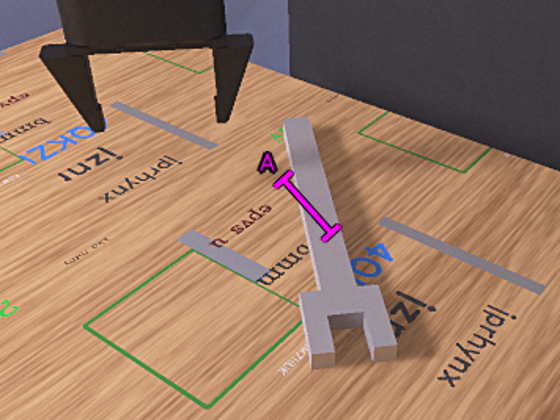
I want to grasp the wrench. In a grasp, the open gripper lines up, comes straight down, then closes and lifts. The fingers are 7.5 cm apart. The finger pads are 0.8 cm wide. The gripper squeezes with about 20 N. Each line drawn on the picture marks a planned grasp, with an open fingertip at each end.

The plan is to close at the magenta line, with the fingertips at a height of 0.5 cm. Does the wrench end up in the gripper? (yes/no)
no
